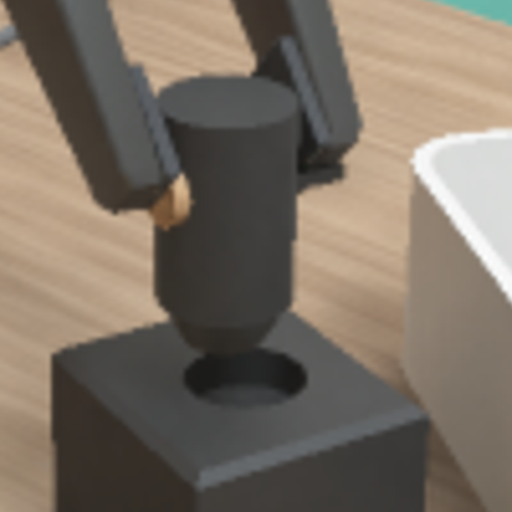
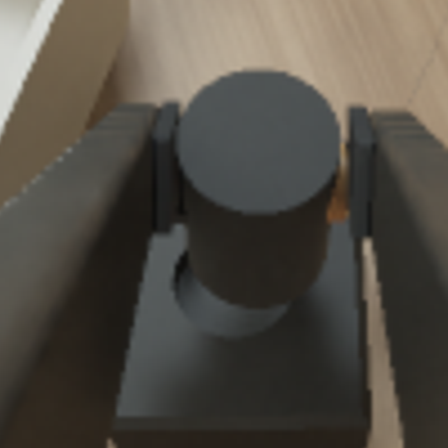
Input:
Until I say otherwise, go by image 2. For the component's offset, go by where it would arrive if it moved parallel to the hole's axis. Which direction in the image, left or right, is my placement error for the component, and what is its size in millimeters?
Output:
Right, 3 mm

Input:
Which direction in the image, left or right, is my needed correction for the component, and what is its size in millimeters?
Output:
Left, 3 mm

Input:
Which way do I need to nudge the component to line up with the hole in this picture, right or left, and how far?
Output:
Left, 3 mm
